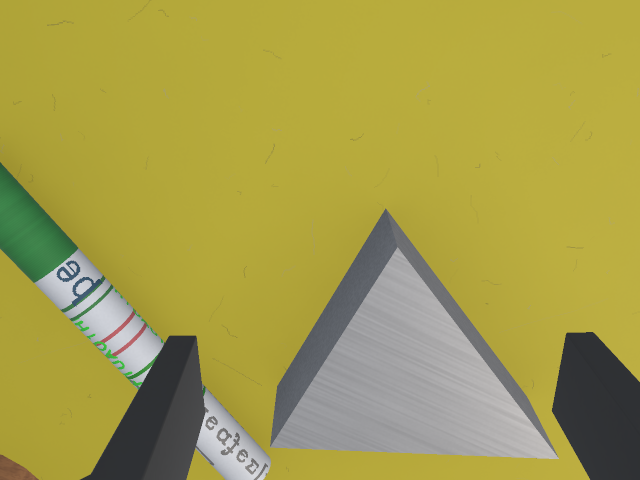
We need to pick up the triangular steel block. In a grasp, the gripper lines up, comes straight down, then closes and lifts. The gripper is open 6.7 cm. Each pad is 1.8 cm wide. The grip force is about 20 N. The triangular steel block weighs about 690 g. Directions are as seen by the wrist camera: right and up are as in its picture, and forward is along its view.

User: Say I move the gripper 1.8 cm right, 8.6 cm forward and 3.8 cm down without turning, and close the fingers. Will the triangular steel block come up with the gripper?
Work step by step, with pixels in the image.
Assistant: Open fingertips: [307, 426] and [503, 424]
Their height above the table: 1.0 cm
Way in: a finger hits the triangular steel block at [541, 458].
Answer: No
